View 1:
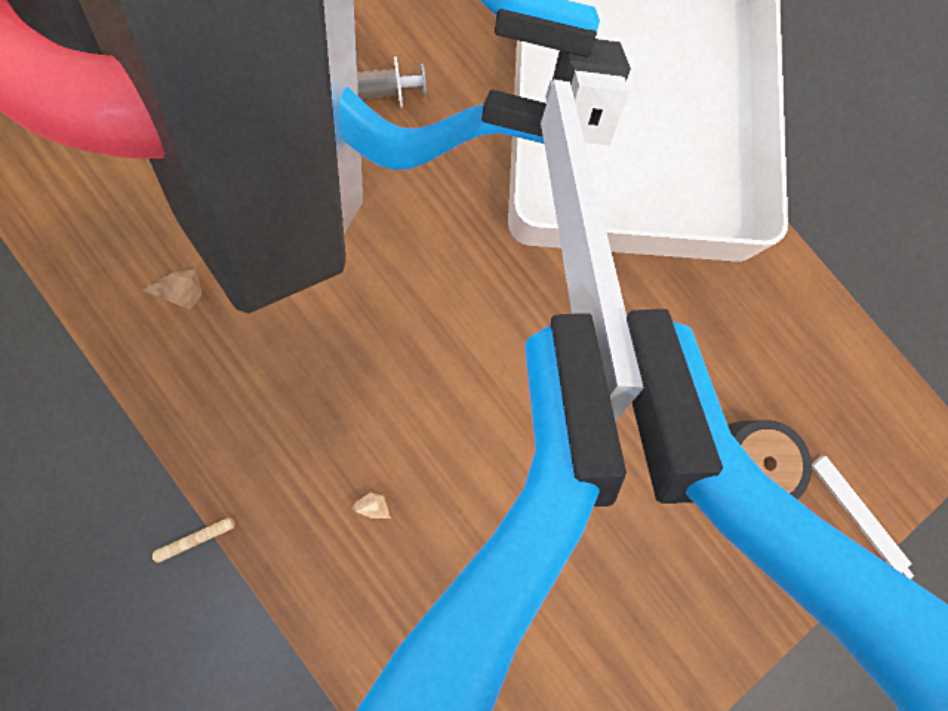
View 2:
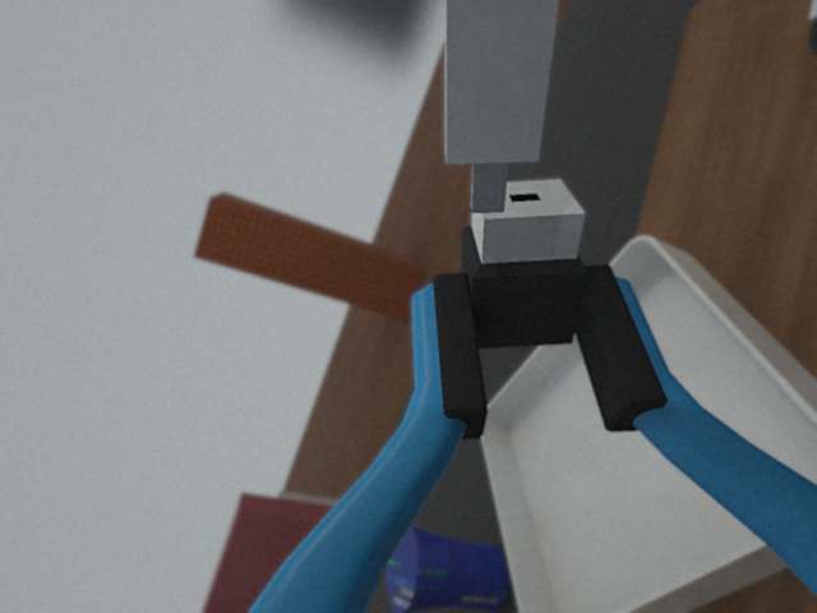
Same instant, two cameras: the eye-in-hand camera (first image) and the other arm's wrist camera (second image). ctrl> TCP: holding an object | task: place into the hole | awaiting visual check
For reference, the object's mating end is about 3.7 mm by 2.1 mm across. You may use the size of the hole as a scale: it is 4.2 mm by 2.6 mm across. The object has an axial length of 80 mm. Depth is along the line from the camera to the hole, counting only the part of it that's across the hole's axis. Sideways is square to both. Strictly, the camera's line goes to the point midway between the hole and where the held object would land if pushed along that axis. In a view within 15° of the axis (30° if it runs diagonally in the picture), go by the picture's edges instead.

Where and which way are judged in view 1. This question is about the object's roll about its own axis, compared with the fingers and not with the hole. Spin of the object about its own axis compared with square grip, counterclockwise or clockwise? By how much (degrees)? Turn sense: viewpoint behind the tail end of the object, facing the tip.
14 degrees clockwise
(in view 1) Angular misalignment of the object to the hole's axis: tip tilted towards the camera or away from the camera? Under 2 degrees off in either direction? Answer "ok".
ok
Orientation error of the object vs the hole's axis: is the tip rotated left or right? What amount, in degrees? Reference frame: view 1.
0 degrees
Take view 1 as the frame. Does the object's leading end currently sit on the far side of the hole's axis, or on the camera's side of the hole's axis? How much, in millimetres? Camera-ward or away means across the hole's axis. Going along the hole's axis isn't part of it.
13.2 mm to the camera's side
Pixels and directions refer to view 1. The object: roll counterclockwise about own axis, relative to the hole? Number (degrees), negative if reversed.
-3
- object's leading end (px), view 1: [552, 88]
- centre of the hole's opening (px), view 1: [595, 117]
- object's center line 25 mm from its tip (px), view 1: [565, 155]
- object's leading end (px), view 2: [487, 209]
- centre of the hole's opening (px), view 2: [524, 197]
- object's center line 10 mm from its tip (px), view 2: [492, 119]
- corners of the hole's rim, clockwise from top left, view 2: [508, 194], [537, 193], [541, 200], [512, 202]
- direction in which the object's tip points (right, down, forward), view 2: [0.05, 0.79, 0.61]
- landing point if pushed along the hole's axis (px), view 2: [485, 246]
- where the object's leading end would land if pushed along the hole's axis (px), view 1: [549, 77]
